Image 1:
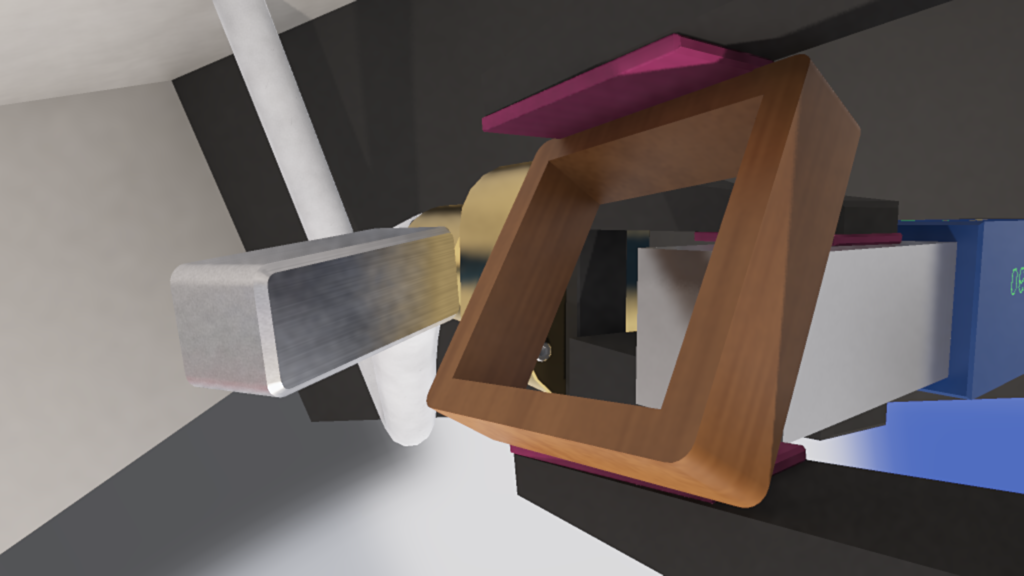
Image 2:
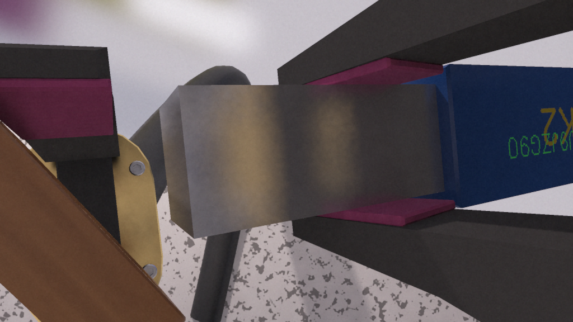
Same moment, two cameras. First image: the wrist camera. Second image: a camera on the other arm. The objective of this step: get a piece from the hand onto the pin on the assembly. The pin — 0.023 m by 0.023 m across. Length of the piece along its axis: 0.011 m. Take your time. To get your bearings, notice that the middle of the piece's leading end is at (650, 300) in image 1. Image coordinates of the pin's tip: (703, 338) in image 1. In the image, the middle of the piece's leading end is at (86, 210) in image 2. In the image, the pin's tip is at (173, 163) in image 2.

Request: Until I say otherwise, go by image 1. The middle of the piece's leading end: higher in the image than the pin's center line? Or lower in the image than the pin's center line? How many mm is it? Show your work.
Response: Leading end at (650, 300), pin at (703, 338)
Gap along the axis ≈ 14.4 mm
Pushed straight on, it lands at (724, 291)
Its miss has a component of 42.9 px toward the top of the picture
Scale that way ≈ 7.73 px/mm
Offset = 42.9 / 7.73 = 5.5 mm
Answer: Higher, 5.5 mm
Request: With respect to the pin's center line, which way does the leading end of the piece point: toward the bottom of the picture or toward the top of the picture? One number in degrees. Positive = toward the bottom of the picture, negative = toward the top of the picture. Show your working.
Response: Leading end at (650, 300)
10 mm back along its center line: (593, 255)
If it were straight, that would be at (588, 308)
The difference has a component of 52.0 px toward the top of the picture
At about 9.46 px/mm, that's 52.0 / 9.46 = 5.5 mm
Its rear end leans asin(5.5 / 10) = 33° that way, so its leading end points toward the bottom of the picture
Answer: +33
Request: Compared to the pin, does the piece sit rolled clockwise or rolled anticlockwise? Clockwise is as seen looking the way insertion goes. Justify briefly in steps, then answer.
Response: Across its leading end, its midline runs from (591, 467) to (700, 159)
Matched to the pin, that would run from (578, 462) to (715, 156)
So it's rolled about 6° anticlockwise
Answer: Anticlockwise
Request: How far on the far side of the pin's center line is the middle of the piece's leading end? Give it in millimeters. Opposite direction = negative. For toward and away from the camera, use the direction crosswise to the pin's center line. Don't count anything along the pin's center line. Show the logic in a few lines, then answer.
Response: Image 1: leading end at (650, 300), pin at (703, 338)
Image 2: leading end at (86, 210), pin at (173, 163)
Let g be the gap along the axis, d the offset away from image 1's camera, and s the offset downward in image 1
s ≈ -5.6 mm
In image 1 it looks 4.8 mm out along the axis: 0.59 g + 0.8 d + 0.04 s = 4.8
In image 2 it looks 14.7 mm out along the axis: 0.99 g - 0.15 d + 0.04 s = 14.7
Solving: g = 14.4 mm, d = -4.4 mm
Answer: -4.4
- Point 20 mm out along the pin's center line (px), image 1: (597, 358)
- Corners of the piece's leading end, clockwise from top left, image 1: (590, 186), (865, 120), (764, 514), (485, 438)
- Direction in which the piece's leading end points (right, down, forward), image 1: [0.71, 0.49, 0.50]
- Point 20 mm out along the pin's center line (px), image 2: (39, 176)
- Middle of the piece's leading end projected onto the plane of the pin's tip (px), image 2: (175, 198)
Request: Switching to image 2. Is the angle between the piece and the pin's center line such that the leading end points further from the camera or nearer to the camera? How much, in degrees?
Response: Further, 4 deg
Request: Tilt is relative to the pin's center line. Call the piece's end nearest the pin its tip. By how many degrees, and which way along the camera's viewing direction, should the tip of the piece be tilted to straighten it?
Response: 4° toward the camera
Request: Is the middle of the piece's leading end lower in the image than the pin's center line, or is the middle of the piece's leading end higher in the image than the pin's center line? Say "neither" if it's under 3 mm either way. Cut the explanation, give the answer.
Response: Lower
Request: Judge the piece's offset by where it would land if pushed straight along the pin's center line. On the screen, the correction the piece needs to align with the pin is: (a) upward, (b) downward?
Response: (a) upward
